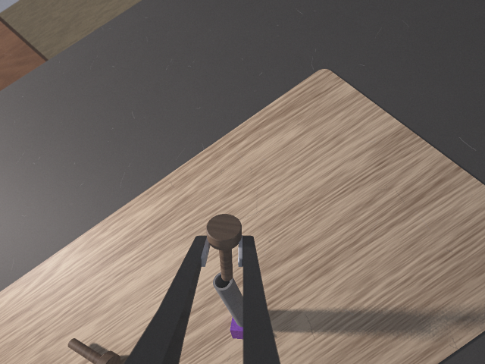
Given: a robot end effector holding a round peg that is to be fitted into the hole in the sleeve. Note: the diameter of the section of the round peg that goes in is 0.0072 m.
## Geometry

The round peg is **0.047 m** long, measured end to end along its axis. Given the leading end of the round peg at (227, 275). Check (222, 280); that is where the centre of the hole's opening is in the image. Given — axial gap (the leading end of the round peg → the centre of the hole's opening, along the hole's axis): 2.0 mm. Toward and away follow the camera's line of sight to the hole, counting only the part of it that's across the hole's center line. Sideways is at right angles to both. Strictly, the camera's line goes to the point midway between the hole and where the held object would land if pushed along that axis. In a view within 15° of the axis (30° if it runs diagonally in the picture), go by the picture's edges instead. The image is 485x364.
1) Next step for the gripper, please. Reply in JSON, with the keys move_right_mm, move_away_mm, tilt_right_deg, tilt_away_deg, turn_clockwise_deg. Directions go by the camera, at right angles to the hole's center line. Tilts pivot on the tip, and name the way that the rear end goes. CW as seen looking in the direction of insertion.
{"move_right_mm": -3.7, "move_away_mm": 0.2, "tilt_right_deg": -12, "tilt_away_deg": 8, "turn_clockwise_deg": 0}
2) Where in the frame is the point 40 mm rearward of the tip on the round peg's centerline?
(224, 234)
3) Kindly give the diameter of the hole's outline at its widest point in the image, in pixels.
15 px
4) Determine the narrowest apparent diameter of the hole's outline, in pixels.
12 px
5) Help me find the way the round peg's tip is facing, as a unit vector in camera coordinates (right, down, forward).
[0.00, 0.76, 0.65]
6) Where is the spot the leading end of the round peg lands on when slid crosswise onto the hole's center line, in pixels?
(221, 278)
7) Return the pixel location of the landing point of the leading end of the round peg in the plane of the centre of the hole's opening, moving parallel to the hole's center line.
(228, 277)
